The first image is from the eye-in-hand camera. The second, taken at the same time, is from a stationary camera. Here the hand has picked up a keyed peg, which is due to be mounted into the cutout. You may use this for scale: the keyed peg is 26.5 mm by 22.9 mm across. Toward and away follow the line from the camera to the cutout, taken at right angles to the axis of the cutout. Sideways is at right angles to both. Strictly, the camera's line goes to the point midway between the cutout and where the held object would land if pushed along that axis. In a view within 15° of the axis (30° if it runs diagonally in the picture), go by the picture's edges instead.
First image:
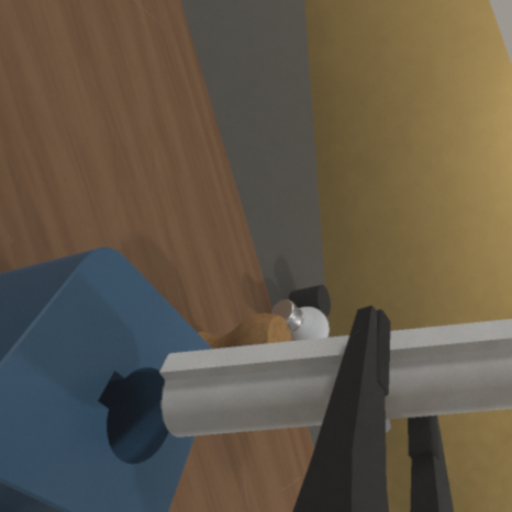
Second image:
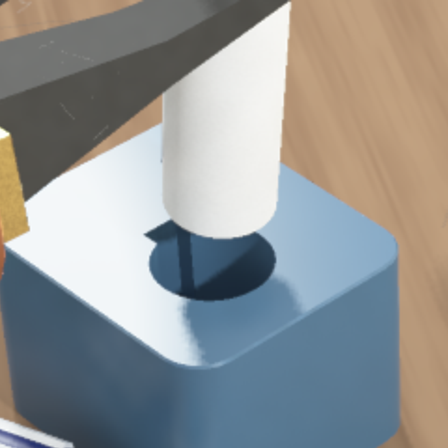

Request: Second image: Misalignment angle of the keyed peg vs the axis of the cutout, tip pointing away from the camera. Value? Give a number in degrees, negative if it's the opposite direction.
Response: 6
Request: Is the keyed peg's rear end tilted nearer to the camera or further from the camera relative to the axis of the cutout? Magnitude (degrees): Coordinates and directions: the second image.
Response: Nearer, 6°
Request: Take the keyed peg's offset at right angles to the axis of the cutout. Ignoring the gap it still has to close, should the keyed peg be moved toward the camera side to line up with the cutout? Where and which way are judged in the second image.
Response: Yes
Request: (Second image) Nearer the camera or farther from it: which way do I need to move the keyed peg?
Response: Nearer the camera.
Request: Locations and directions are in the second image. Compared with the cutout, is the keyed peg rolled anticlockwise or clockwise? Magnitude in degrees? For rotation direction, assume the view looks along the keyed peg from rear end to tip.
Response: Clockwise, 3°
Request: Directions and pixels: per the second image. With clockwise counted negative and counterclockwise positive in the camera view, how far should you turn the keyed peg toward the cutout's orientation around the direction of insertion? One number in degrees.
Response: +3°
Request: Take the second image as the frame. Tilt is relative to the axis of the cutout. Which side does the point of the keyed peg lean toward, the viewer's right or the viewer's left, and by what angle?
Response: The viewer's left, 5°
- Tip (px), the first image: [183, 393]
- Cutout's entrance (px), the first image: [143, 413]
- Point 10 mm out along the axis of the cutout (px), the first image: [172, 407]
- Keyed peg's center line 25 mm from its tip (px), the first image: [263, 385]
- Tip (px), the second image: [219, 202]
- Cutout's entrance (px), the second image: [212, 261]
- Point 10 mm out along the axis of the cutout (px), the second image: [209, 221]
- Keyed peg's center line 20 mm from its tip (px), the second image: [222, 127]
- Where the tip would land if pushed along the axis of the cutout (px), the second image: [222, 251]
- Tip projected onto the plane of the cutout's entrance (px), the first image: [147, 400]
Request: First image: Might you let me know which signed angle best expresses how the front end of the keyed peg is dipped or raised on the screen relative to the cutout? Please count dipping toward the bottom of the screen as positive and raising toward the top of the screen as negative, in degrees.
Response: -4°
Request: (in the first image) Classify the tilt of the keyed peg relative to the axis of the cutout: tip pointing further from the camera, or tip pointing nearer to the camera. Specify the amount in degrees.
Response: Nearer, 7°
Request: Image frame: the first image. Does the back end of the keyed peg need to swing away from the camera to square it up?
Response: No
